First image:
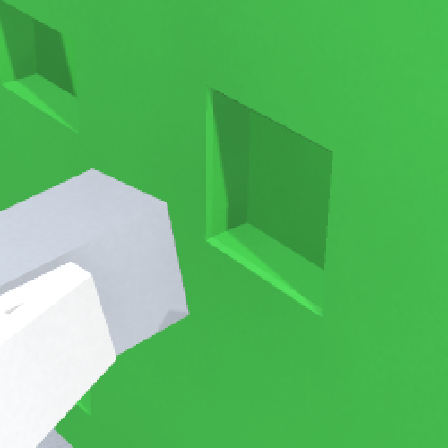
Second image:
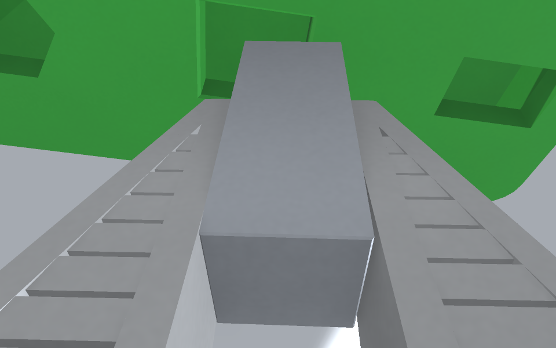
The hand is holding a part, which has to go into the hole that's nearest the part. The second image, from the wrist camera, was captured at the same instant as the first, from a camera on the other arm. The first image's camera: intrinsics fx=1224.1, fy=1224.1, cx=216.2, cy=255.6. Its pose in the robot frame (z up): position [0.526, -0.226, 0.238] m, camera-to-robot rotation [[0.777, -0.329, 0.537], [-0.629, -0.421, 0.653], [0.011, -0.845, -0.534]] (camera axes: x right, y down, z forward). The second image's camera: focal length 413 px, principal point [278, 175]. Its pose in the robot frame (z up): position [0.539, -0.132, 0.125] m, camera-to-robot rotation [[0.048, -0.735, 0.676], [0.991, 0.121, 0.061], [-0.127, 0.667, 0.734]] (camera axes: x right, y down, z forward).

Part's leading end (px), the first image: [141, 240]
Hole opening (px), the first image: [263, 200]
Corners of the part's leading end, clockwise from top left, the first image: [94, 167], [167, 201], [190, 314], [118, 273]
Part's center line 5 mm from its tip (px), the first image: [106, 258]
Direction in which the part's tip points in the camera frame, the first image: [0.77, -0.42, 0.48]
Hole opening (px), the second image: [252, 60]
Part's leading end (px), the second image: [292, 83]
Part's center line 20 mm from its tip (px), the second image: [289, 161]
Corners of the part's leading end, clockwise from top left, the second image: [245, 40], [340, 41], [333, 122], [249, 120]
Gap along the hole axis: 12.1 mm
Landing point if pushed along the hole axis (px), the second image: [293, 45]
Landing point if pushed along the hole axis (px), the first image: [222, 207]
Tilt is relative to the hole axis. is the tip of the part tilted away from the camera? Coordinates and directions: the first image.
no
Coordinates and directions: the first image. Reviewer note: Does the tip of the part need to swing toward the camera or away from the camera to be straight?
The tip needs to swing 3.4° away from the camera.
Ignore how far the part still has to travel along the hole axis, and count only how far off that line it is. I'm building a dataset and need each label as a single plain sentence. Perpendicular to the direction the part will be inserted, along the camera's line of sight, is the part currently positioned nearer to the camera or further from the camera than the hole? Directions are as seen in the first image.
It is positioned further from the camera.
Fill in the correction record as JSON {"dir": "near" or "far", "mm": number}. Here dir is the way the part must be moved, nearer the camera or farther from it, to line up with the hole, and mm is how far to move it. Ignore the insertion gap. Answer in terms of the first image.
{"dir": "near", "mm": 8.5}
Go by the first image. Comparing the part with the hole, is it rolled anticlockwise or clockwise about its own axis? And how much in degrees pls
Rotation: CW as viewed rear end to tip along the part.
7.9° anticlockwise
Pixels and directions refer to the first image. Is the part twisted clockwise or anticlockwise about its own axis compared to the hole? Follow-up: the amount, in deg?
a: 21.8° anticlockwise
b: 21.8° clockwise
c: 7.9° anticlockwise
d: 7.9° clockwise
c
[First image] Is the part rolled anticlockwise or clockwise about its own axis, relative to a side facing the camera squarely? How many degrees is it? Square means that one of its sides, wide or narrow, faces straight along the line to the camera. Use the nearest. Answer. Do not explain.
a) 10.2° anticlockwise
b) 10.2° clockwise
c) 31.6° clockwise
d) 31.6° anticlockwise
c
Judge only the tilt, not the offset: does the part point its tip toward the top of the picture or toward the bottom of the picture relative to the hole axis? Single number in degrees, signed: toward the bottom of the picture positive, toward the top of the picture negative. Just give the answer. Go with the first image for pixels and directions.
-5.0
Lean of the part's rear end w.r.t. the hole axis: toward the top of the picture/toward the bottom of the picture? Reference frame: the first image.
Down
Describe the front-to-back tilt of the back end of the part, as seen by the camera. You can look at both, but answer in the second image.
Leaning toward the camera
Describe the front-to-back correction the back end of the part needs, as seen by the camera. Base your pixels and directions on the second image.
Leaning away from the camera
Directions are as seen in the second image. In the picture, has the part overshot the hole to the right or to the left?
It has overshot to the right.
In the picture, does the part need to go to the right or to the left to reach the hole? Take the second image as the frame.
It needs to go to the left.
